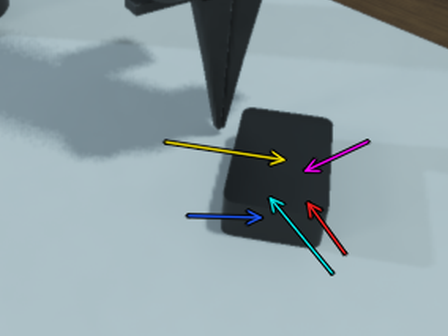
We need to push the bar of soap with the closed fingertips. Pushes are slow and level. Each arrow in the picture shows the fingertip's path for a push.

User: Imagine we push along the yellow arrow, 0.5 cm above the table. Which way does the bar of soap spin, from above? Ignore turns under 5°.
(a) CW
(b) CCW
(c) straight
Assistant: a
